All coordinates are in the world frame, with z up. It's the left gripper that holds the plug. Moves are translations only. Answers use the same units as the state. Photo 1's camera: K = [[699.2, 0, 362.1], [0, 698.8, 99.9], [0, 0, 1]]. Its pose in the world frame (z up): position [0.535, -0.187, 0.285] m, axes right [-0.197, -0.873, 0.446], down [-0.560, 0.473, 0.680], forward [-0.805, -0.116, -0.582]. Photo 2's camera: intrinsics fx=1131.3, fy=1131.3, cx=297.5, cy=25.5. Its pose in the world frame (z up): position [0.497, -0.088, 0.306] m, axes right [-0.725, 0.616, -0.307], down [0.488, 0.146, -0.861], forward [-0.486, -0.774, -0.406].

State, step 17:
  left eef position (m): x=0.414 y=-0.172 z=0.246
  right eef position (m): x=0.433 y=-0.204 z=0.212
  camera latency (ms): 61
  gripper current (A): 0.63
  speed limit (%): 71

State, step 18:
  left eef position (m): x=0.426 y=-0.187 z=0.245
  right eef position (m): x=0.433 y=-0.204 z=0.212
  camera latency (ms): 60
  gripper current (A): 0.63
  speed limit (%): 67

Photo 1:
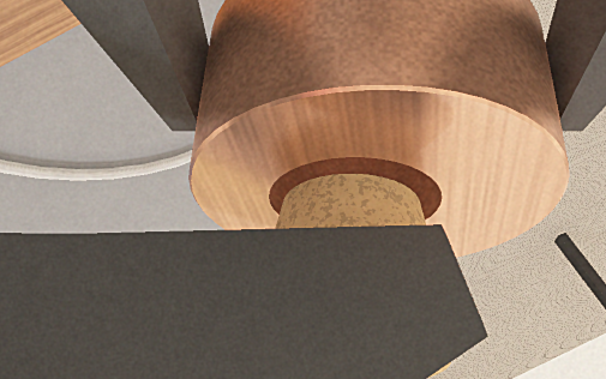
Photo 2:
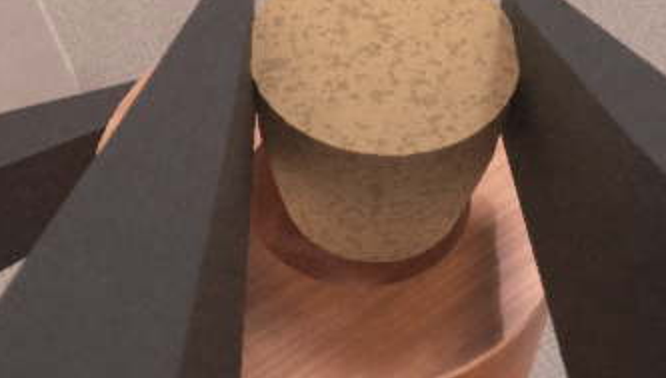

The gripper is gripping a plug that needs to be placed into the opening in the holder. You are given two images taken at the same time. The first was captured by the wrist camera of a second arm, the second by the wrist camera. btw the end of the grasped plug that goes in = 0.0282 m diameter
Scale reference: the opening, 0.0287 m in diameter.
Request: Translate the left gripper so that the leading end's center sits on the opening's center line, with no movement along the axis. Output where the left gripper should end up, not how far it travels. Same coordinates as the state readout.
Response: x=0.428 y=-0.188 z=0.245
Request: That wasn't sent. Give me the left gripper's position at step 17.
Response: x=0.414 y=-0.172 z=0.246
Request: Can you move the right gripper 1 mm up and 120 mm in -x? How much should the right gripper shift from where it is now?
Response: x=-0.120 y=0.000 z=0.001
